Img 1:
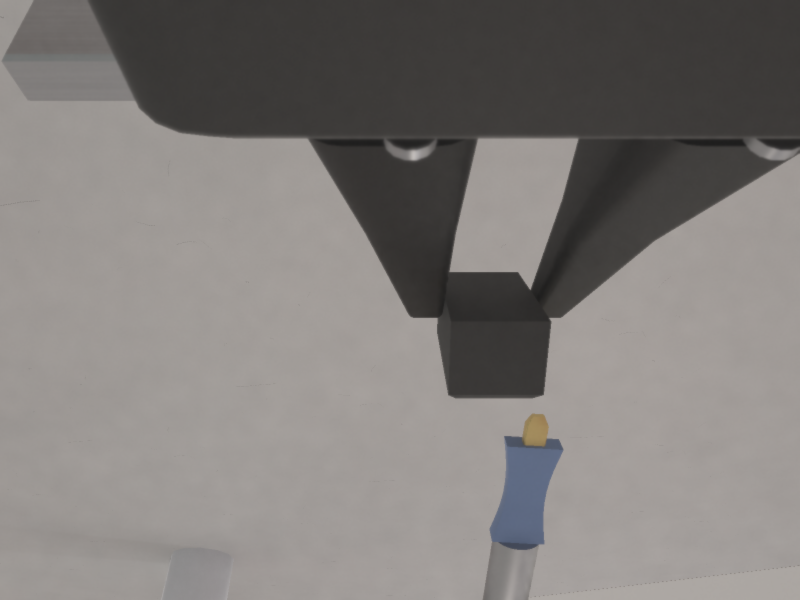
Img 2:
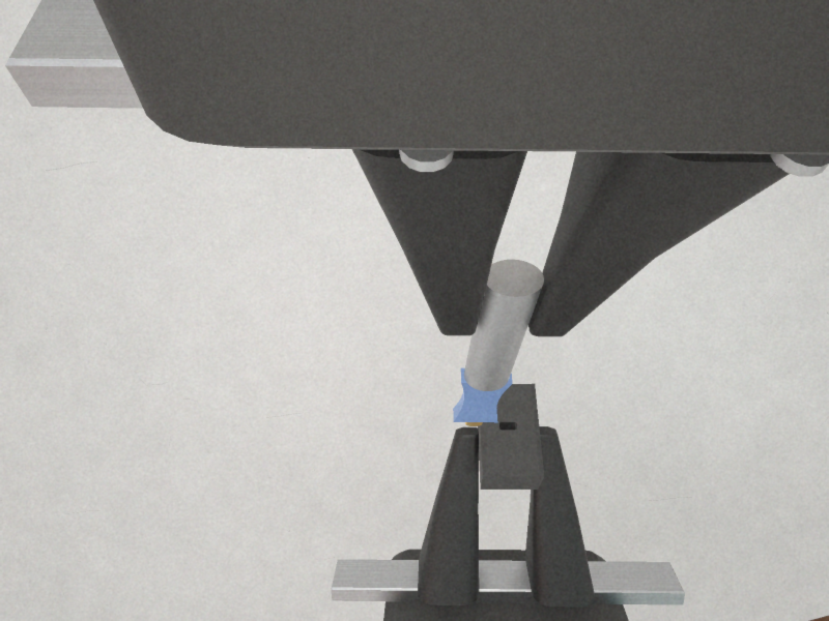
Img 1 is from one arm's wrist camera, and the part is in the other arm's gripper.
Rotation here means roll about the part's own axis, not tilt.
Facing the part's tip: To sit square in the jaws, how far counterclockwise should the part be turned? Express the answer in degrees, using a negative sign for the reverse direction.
0.0

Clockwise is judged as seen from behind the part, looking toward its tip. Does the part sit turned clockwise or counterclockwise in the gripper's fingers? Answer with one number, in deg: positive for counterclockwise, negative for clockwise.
0.0
